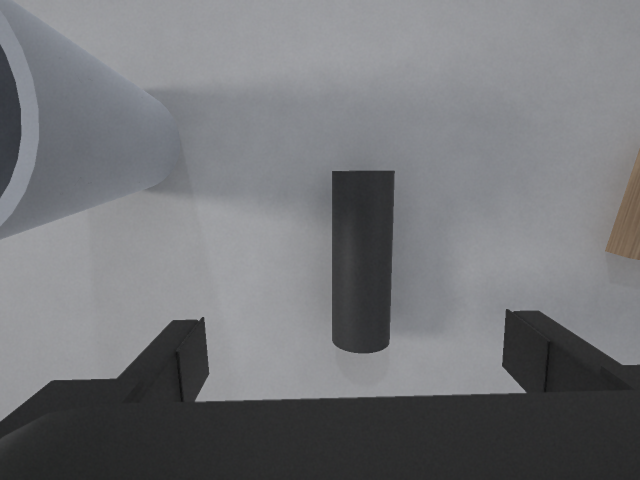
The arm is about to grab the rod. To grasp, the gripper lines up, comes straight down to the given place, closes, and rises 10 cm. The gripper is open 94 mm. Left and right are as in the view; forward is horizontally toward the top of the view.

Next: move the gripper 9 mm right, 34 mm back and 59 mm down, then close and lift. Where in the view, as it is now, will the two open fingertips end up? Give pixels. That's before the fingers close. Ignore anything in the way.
(264, 355) and (458, 350)

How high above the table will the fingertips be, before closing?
15 mm

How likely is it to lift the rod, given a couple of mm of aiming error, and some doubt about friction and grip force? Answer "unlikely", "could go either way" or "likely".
could go either way
